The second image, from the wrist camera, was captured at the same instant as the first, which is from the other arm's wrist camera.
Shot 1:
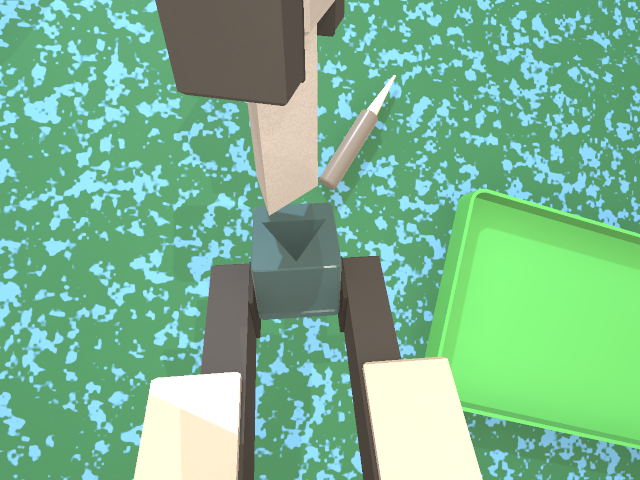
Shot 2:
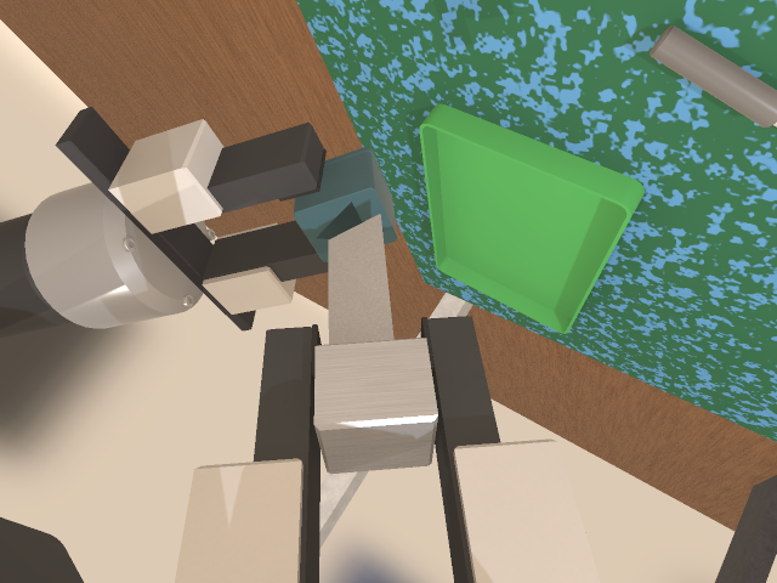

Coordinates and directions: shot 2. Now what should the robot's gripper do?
Twist the held peg 19° counterclockwise, as seen from its tail end. Move the held peg 5.3 mm left and 5.4 mm to the far side. Then push it straight in.
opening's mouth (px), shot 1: [294, 233]
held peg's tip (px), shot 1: [281, 191]
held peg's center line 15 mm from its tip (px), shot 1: [277, 147]
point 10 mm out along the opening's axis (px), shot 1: [293, 207]
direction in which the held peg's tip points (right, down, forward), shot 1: [0.00, 0.72, 0.69]
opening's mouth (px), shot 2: [347, 228]
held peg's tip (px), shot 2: [363, 237]
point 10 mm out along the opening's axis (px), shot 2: [347, 249]
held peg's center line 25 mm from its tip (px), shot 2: [367, 298]
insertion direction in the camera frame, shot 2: [-0.08, -0.76, 0.65]
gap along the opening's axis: 10.7 mm
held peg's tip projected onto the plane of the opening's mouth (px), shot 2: [362, 215]
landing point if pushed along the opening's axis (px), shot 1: [283, 219]
